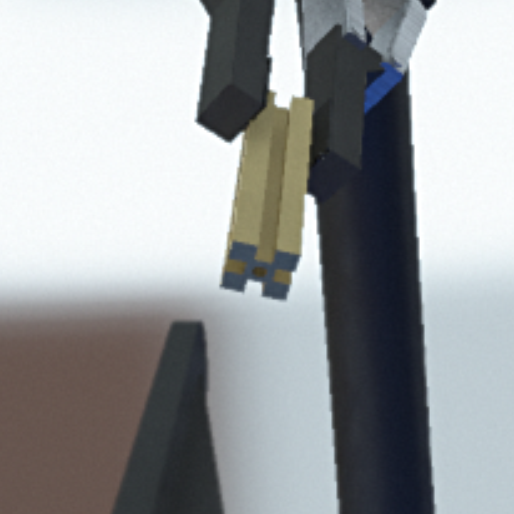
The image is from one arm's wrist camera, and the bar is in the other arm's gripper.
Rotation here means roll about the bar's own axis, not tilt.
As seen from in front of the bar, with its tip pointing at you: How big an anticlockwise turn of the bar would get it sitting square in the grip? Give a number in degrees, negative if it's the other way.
-24
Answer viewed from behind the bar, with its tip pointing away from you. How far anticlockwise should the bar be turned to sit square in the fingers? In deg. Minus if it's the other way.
24
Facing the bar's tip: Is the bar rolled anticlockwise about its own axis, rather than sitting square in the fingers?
yes
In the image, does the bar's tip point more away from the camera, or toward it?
toward
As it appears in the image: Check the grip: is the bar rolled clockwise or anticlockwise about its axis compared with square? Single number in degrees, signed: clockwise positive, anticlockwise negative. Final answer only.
-24
